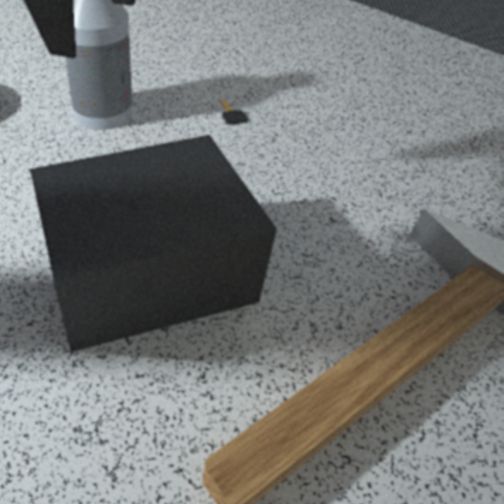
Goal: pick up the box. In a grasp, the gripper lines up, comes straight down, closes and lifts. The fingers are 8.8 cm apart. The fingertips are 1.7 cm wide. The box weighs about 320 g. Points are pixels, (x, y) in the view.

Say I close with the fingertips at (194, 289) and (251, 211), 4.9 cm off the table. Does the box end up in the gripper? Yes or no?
No
